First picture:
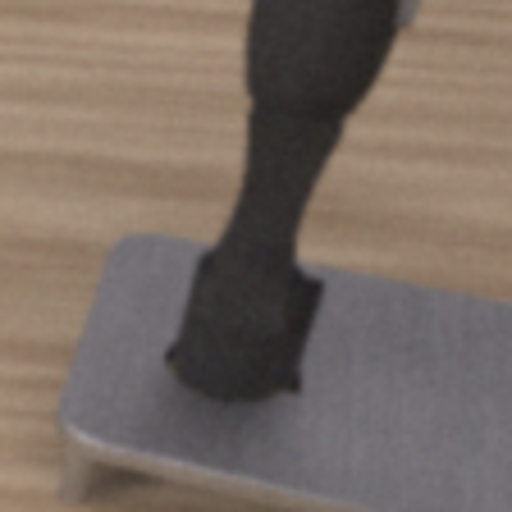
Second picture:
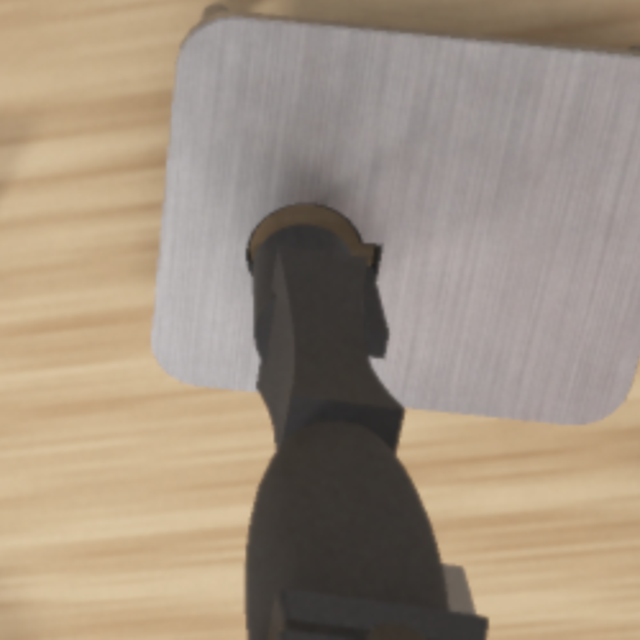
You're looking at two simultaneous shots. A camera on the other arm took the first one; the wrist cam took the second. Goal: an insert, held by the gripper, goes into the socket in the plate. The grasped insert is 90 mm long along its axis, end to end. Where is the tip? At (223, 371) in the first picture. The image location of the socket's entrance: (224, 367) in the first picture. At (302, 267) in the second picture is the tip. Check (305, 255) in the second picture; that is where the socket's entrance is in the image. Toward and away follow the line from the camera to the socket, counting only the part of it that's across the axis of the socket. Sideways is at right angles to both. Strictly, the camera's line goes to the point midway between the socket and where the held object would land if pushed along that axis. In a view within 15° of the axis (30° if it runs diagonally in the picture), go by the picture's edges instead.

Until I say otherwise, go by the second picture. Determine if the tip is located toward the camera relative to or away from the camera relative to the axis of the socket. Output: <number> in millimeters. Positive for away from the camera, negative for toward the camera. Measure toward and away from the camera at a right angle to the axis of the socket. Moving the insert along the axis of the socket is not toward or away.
1.8

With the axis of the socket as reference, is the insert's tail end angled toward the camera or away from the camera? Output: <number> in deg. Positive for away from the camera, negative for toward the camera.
-2

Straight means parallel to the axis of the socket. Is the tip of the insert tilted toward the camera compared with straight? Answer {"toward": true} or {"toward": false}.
{"toward": false}

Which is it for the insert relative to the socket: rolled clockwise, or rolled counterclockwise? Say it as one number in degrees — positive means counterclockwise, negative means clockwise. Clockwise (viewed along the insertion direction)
-1
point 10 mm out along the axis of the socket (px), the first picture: (239, 315)
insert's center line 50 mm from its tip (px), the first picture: (307, 75)
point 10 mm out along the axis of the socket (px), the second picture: (309, 292)
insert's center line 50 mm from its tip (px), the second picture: (333, 509)
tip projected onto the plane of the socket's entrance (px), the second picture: (302, 265)
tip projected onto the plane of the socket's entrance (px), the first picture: (222, 373)
